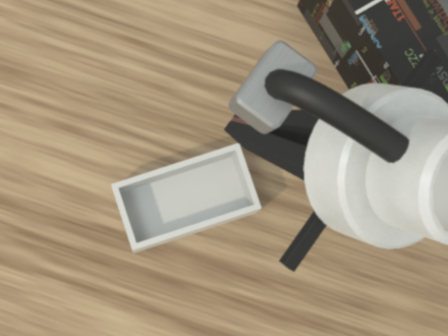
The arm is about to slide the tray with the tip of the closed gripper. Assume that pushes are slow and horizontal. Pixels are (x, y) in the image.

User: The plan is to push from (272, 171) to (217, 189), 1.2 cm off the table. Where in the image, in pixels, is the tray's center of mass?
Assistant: (185, 199)

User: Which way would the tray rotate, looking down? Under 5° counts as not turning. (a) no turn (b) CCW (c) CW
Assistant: a
